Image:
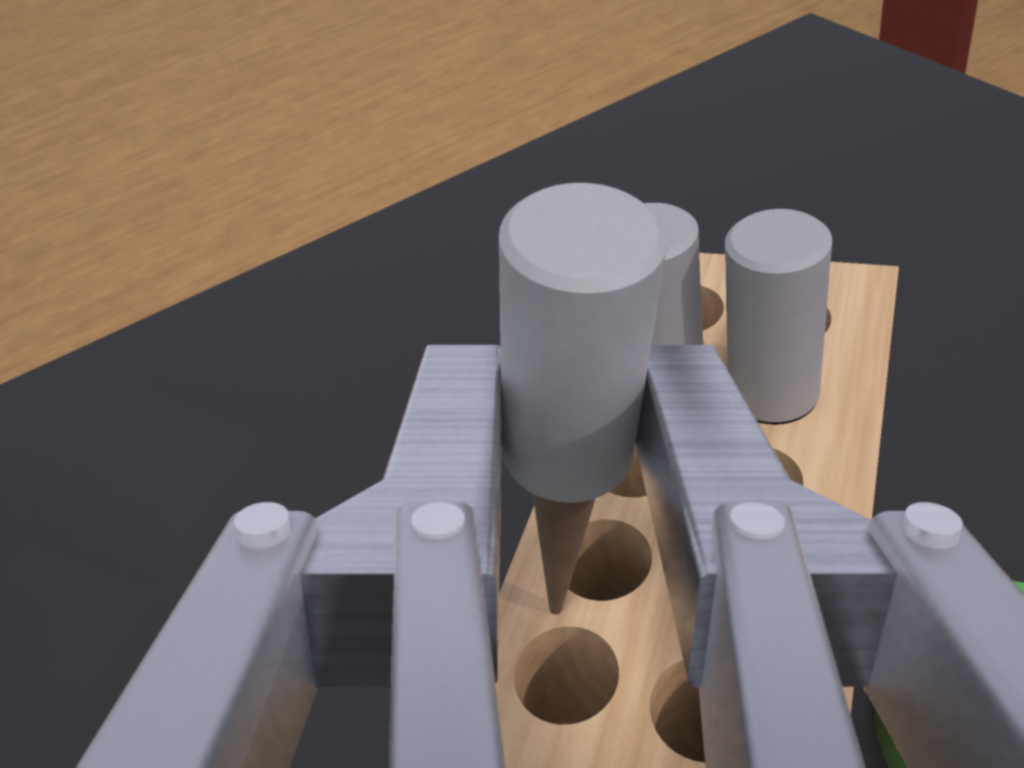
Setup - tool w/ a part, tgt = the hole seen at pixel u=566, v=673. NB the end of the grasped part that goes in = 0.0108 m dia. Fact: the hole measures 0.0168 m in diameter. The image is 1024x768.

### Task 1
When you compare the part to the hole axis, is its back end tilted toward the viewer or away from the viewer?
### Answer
Toward
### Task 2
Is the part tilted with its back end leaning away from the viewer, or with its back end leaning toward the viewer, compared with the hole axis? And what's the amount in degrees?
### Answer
Toward, 6°
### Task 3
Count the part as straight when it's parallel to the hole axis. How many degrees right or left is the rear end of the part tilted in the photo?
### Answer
9° right.
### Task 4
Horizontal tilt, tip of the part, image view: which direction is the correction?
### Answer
Right
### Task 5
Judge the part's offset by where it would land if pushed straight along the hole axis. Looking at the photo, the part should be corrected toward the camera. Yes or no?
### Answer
Yes
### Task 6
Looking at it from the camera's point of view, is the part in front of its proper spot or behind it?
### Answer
behind
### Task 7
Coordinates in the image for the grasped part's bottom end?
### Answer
(555, 608)
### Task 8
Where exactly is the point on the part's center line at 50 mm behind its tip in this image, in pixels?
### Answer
(569, 418)
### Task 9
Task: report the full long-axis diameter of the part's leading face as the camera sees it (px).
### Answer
13 px
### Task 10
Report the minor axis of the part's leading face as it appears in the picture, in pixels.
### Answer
12 px
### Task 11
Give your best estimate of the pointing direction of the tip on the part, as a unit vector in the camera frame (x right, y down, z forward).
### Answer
[0.00, 0.66, 0.75]
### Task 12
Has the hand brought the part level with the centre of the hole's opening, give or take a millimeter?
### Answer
Yes
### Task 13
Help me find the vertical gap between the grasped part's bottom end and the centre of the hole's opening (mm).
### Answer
0.4 mm
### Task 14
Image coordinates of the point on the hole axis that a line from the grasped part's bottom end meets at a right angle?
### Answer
(565, 672)
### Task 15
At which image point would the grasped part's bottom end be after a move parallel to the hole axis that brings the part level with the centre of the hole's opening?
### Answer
(555, 609)
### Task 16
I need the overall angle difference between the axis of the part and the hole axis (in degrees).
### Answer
11°
